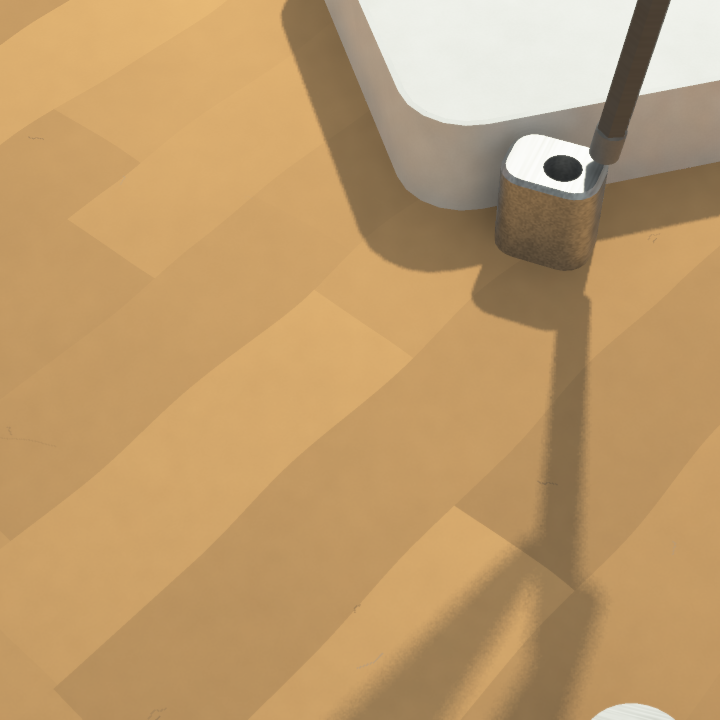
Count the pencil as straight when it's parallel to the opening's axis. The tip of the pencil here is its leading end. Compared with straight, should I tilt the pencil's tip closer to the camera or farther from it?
Closer to the camera.

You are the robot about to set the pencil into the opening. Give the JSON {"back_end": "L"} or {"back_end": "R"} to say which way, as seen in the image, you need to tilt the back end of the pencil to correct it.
{"back_end": "L"}

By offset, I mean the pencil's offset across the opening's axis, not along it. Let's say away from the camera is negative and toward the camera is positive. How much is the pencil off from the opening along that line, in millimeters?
-5.6 mm

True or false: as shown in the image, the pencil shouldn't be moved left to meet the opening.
False

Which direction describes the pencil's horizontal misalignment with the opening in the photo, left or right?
Right
